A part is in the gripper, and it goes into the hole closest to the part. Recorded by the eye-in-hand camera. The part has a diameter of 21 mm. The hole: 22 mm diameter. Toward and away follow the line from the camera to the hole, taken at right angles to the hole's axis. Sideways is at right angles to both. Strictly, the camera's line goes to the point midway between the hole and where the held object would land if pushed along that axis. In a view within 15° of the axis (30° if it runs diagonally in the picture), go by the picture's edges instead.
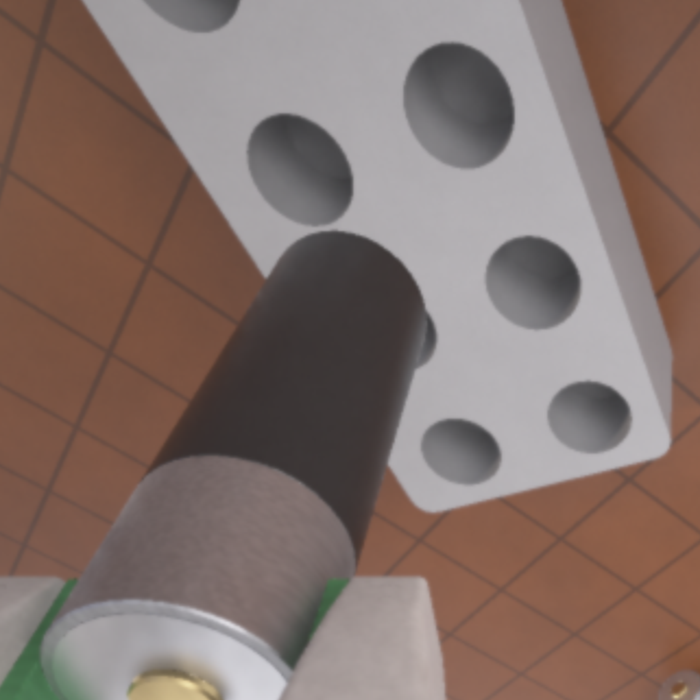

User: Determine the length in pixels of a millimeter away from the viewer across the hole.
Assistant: 5.2

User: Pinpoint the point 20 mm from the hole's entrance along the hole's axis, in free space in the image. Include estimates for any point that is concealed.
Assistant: (440, 147)

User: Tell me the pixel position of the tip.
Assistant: (350, 308)

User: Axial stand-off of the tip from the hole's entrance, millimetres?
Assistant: 77.6 mm

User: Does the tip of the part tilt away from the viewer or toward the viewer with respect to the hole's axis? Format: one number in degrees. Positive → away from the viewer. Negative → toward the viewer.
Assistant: +5

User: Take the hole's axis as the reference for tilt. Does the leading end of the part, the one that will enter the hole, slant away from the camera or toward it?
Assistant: away

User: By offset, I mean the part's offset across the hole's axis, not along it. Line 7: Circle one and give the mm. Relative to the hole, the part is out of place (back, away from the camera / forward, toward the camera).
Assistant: Back, away from the camera, 1.0 mm

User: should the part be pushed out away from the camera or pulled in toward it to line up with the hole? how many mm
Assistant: pulled in toward the camera, 1.0 mm

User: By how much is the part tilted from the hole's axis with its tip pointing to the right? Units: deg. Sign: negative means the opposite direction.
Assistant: -1

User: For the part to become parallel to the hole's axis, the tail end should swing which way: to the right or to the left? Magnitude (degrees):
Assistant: Left, 1 degree

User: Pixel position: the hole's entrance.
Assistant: (459, 108)

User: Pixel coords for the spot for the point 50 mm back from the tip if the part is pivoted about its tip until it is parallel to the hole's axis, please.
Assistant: (224, 560)

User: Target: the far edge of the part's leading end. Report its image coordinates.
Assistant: (322, 366)

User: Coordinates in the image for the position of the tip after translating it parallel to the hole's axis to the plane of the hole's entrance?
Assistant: (450, 108)

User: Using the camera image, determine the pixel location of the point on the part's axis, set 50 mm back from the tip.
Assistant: (248, 540)
